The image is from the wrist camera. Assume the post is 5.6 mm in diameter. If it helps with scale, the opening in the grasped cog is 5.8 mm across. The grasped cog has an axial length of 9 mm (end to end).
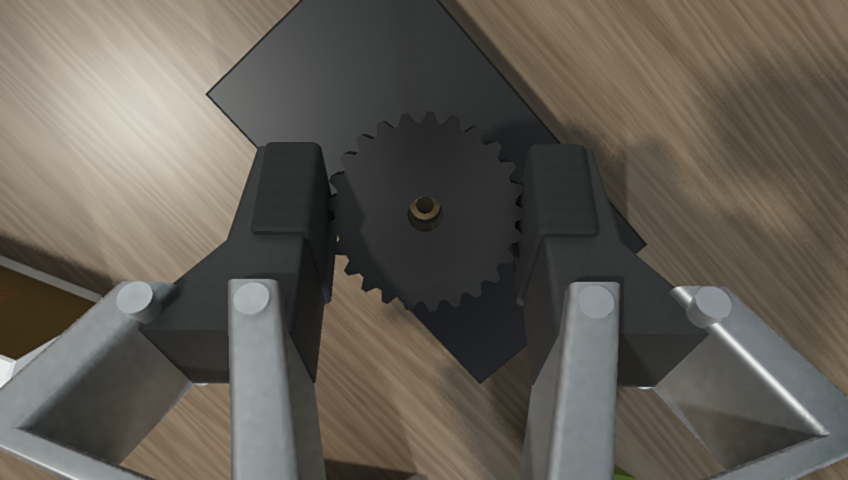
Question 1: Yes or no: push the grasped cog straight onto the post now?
Yes. It's lined up and straight, so push it straight on.
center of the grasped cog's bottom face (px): [425, 207]
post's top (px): [424, 205]
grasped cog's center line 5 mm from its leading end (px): [425, 211]
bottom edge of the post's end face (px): [424, 213]
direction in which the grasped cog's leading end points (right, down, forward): [0.00, -0.19, 0.98]
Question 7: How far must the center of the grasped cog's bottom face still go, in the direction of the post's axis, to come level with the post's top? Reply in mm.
Unclear from nearly end-on: probably 0 to 8 mm. A look from the side would settle it.
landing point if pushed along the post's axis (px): [425, 205]
